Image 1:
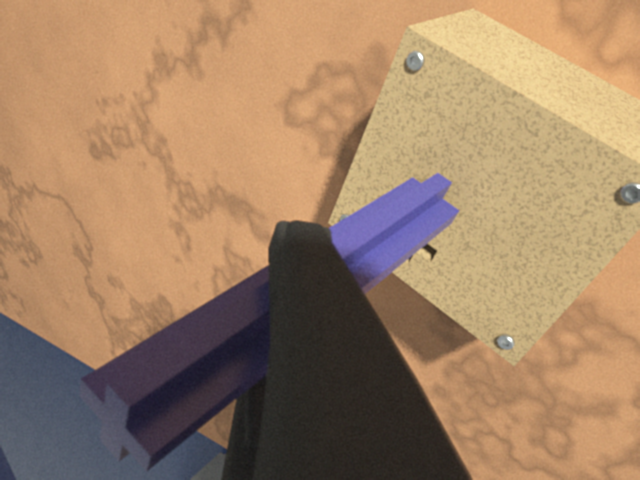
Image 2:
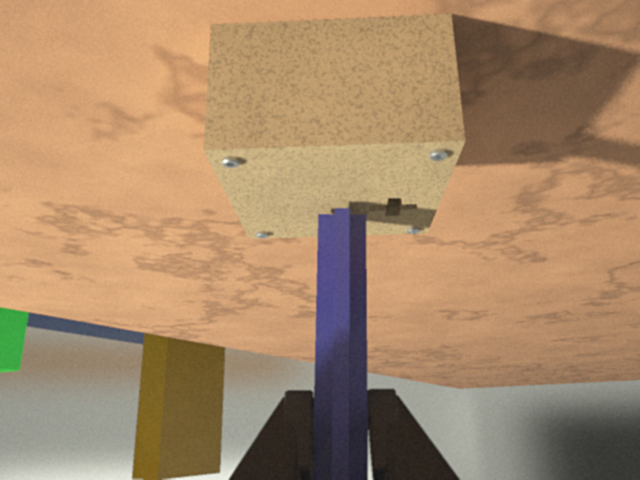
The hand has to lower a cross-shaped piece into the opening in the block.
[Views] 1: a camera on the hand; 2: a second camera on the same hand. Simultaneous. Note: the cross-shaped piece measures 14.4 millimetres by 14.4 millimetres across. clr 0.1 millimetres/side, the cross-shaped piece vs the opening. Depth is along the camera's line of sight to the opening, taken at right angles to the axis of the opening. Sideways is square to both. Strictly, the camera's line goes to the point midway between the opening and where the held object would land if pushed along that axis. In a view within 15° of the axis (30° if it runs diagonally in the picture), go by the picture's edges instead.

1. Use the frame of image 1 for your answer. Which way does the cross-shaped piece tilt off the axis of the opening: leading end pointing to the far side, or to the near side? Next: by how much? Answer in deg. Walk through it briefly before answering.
If it were straight, the cross-shaped piece would be seen about 35° from end-on
It's seen about 33° from end-on
Its back end leans 35 - 33 = 2° to the near side, so its leading end points to the far side
Answer: 2° to the far side
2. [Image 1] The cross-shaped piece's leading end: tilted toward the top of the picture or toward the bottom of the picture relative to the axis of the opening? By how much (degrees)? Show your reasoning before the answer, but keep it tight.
Leading end at [431, 200]
50 mm back along its center line: [308, 287]
If it were straight, that would be at [306, 293]
The difference has a component of 4.0 px toward the top of the picture
At about 5.39 px/mm, that's 4.0 / 5.39 = 0.7 mm
Its back end leans asin(0.7 / 50) = 1° that way, so its leading end points toward the bottom of the picture
Answer: 1° down
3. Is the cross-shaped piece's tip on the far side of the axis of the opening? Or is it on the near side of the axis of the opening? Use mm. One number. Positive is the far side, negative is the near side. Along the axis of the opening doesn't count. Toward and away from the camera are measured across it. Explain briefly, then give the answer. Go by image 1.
Image 1: leading end at [431, 200], opening at [412, 240]
Image 2: leading end at [342, 216], opening at [393, 207]
Let g be the gap along the axis, d the offset away from image 1's camera, and s the offset downward in image 1
s ≈ -5.0 mm
In image 1 it looks -10.1 mm out along the axis: 0.63 g + 0.78 d + 0.02 s = -10.1
In image 2 it looks 1.8 mm out along the axis: 0.93 g + 0.16 d - 0.34 s = 1.8
Solving: g = 2.7 mm, d = -15.0 mm
Answer: -15.0
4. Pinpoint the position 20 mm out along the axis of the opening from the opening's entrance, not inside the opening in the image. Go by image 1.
[372, 273]
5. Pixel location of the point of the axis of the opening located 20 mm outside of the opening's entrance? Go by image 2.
[397, 271]
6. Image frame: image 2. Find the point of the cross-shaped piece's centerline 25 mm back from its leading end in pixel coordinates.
[341, 298]
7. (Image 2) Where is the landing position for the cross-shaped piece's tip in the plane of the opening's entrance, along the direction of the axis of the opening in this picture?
[341, 208]
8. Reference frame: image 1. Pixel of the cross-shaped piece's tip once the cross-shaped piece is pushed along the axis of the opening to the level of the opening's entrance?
[436, 196]
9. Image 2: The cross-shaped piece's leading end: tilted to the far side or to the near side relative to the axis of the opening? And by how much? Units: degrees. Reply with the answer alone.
0°
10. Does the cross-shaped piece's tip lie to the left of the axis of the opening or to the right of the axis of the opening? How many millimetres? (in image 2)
15.7 mm left
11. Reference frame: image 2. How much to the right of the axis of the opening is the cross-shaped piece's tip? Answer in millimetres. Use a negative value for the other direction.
-15.7
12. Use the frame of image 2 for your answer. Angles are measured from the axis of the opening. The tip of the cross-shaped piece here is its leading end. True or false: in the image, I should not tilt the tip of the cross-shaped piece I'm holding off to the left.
False
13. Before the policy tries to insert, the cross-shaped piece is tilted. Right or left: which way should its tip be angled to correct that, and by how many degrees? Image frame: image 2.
Left, 2 degrees
